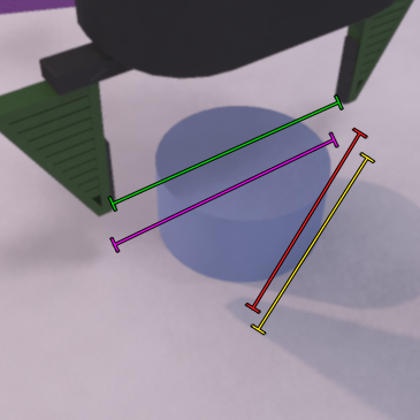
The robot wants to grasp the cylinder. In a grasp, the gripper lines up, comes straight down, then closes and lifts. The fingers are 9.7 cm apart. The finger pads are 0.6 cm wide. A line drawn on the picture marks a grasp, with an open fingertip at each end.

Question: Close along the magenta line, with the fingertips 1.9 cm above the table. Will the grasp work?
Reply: Yes.
